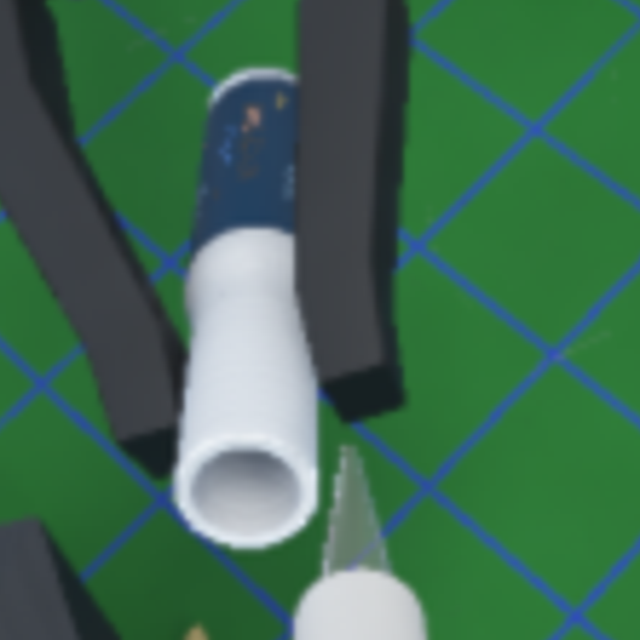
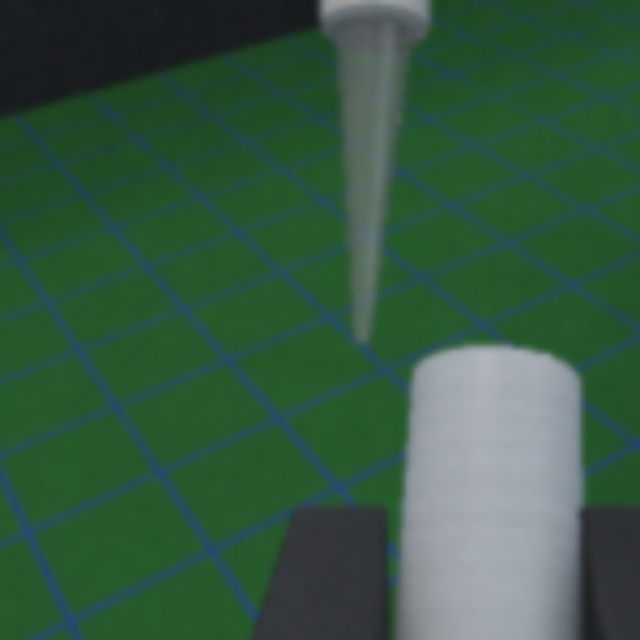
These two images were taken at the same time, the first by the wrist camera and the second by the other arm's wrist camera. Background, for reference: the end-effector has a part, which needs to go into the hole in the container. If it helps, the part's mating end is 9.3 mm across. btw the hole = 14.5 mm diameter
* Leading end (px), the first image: (350, 451)
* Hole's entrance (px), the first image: (246, 492)
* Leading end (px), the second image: (362, 342)
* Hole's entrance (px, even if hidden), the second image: (496, 377)
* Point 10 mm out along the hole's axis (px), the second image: (498, 293)
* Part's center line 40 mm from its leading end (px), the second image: (374, 20)
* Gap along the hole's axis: 1.7 mm
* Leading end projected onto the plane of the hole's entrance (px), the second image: (360, 357)
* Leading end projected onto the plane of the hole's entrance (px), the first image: (349, 443)
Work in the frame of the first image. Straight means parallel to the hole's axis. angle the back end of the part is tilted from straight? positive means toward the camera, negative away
+9°
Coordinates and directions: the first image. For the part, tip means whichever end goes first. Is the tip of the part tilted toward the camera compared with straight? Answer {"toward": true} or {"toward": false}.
{"toward": false}
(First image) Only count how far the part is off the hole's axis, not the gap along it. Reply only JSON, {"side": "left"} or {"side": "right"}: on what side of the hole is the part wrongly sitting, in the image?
{"side": "right"}
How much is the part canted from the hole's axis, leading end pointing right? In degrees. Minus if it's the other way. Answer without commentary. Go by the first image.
0
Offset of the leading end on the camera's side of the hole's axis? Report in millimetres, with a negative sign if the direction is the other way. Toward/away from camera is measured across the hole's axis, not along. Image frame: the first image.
8.1
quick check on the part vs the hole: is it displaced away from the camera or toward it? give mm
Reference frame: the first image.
toward the camera, 8.1 mm
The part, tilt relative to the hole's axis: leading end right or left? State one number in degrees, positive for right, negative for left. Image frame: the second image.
3
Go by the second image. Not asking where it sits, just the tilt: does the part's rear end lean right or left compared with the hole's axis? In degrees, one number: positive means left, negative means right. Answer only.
3
